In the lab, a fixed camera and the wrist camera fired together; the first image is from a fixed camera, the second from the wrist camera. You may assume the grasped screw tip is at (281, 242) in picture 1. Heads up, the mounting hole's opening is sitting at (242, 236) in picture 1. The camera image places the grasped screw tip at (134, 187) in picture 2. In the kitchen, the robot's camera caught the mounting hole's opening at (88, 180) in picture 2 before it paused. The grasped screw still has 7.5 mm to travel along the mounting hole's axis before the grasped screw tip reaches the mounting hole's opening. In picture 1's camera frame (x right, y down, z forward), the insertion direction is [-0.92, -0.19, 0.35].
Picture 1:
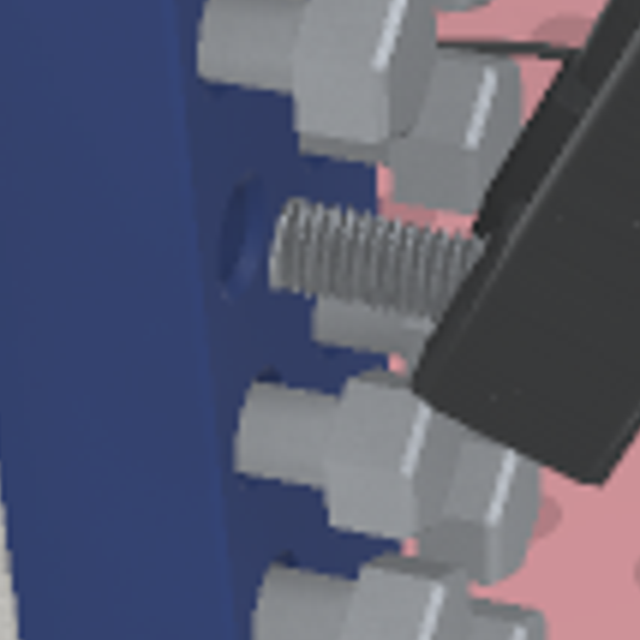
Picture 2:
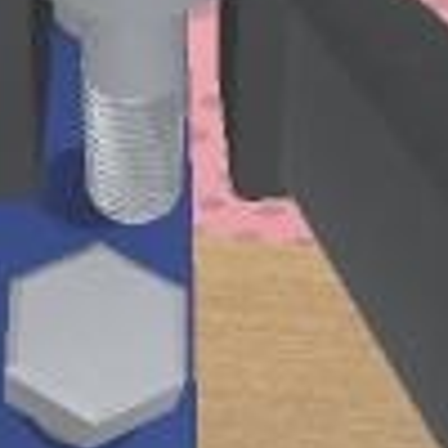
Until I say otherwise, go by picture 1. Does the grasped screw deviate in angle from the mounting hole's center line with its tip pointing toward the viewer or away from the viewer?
toward
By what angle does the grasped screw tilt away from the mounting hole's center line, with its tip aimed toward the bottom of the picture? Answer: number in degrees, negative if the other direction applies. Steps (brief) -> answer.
Tip at (281, 242)
20 mm back along its center line: (441, 276)
If it were straight, that would be at (437, 270)
The difference has a component of 5.4 px toward the bottom of the picture
At about 8.38 px/mm, that's 5.4 / 8.38 = 0.6 mm
Its rear end leans asin(0.6 / 20) = 2° that way, so its tip points toward the top of the picture
=> -2
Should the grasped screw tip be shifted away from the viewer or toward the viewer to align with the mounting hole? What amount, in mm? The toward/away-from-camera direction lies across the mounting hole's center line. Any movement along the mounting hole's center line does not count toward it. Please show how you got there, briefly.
Picture 1: tip at (281, 242), mounting hole at (242, 236)
Picture 2: tip at (134, 187), mounting hole at (88, 180)
Let g be the gap along the axis, d the offset away from picture 1's camera, and s the offset downward in picture 1
s ≈ -0.2 mm
In picture 1 it looks 4.8 mm out along the axis: 0.94 g + 0.33 d = 4.8
In picture 2 it looks 5.8 mm across the axis (right is positive): -0.84 d + 0.55 s = 5.8
Solving: g = 7.6 mm, d = -7.0 mm
=> 7.0 mm away
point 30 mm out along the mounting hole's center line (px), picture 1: (473, 277)
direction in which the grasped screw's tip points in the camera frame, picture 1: [-0.96, -0.22, 0.19]
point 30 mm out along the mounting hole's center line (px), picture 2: (108, 59)
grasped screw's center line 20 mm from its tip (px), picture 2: (134, 89)
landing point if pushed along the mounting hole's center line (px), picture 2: (128, 213)
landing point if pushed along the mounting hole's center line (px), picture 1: (223, 231)
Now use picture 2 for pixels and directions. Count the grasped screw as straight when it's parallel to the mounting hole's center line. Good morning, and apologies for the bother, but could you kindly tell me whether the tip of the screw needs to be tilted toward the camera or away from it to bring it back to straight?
Away
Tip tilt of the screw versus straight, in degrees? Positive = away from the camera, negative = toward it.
-6°
